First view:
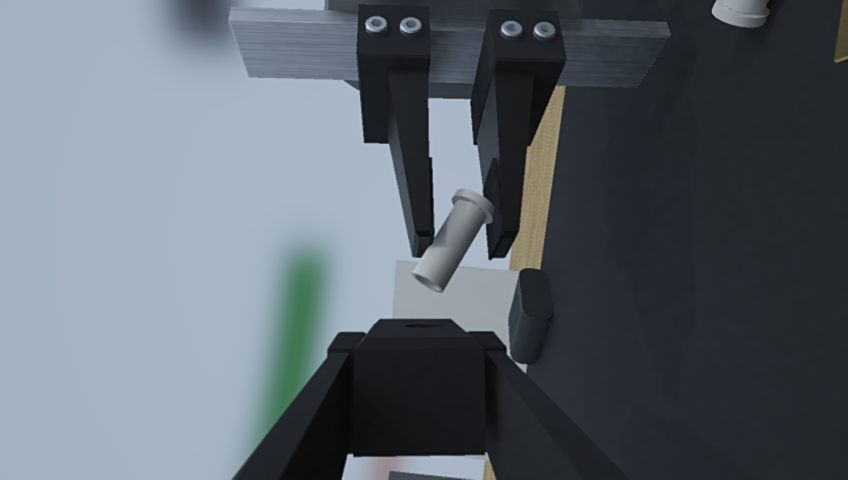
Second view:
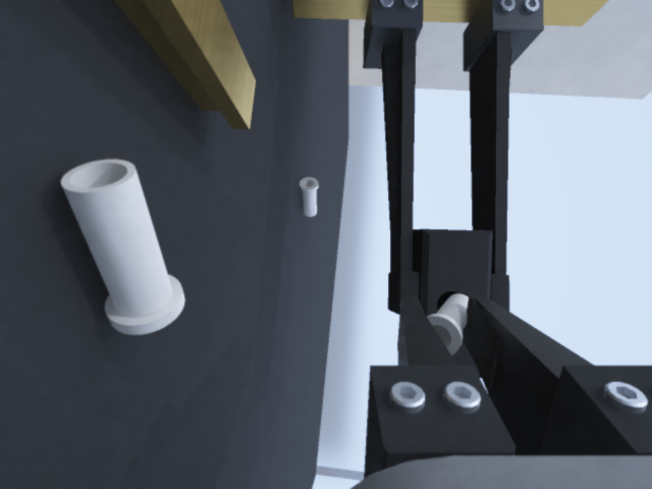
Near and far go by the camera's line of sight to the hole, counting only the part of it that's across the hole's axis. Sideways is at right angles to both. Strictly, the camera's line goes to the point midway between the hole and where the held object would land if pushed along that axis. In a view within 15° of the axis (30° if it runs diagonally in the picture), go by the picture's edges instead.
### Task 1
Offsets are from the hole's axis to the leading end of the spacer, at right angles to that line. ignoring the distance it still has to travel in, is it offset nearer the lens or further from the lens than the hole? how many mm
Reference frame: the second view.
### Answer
nearer the lens, 1 mm
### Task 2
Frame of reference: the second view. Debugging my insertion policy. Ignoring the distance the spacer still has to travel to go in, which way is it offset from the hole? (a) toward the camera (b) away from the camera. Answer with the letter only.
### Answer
a
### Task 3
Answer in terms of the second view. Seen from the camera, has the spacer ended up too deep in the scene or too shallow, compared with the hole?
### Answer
Too shallow
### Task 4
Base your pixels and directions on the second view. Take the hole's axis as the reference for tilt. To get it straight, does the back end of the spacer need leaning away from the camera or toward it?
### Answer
Away from the camera
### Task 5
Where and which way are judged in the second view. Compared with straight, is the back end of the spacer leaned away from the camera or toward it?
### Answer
Toward the camera
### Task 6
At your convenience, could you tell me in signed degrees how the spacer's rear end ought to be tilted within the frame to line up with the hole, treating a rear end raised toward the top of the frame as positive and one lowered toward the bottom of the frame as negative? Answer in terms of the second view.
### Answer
+24.3°
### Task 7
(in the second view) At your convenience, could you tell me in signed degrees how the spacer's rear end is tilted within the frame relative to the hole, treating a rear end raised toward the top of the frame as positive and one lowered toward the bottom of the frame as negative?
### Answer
-24.3°
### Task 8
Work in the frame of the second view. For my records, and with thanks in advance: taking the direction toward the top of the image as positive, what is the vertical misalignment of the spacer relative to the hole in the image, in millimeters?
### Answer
+1 mm
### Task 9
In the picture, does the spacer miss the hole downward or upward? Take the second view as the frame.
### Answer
It misses upward in the picture.
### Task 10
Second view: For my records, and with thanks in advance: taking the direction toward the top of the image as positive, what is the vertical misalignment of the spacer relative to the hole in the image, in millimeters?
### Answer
+1 mm
